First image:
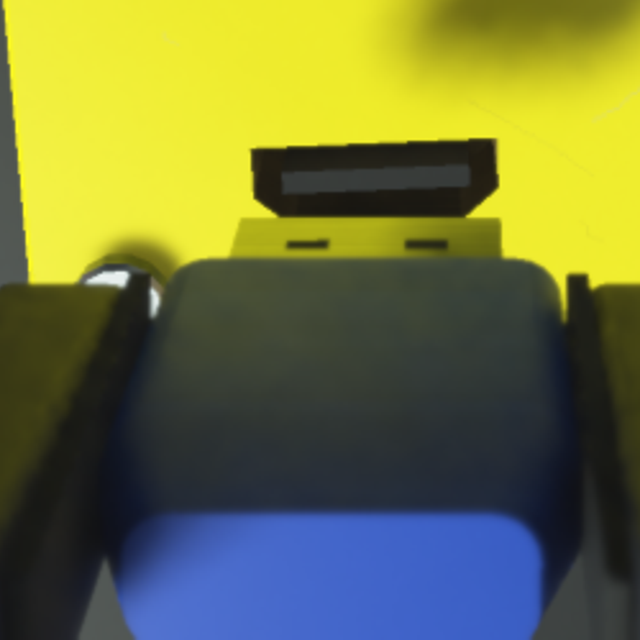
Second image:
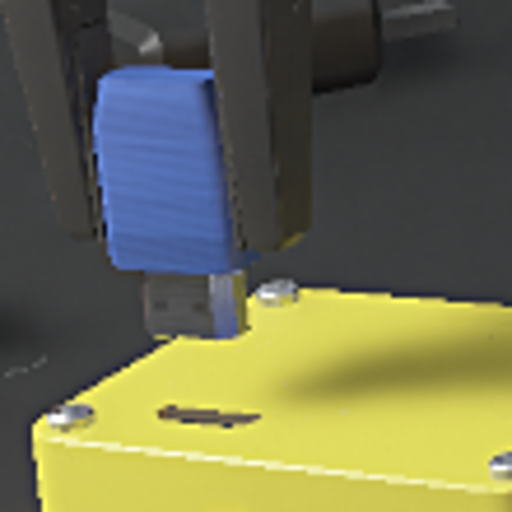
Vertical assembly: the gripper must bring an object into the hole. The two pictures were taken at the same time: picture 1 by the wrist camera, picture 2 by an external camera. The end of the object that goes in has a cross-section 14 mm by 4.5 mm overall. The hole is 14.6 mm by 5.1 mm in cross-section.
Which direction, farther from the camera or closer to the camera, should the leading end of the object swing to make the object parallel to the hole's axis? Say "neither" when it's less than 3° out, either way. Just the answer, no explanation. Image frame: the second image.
neither

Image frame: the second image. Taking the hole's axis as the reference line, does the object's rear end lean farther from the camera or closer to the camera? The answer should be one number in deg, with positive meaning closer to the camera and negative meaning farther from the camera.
-1

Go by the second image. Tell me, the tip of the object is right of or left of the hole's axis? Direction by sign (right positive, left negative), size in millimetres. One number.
0

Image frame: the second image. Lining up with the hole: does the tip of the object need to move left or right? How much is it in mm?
0 mm

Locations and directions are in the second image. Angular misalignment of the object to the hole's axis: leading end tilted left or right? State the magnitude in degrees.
1° right

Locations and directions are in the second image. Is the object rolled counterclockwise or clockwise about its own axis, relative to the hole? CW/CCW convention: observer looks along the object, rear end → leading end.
Clockwise
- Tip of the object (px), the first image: [371, 255]
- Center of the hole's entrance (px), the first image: [375, 183]
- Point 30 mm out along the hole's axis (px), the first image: [365, 412]
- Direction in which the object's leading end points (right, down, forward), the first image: [0.01, -0.23, 0.97]
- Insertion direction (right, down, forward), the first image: [-0.01, -0.23, 0.97]
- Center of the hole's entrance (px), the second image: [204, 417]
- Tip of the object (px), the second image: [194, 333]
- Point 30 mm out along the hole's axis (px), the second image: [179, 187]
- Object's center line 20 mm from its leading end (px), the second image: [174, 179]
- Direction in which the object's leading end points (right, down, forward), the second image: [0.12, 0.97, 0.19]
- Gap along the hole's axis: 11 mm
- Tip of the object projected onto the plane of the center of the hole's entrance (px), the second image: [203, 417]
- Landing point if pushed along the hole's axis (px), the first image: [374, 185]
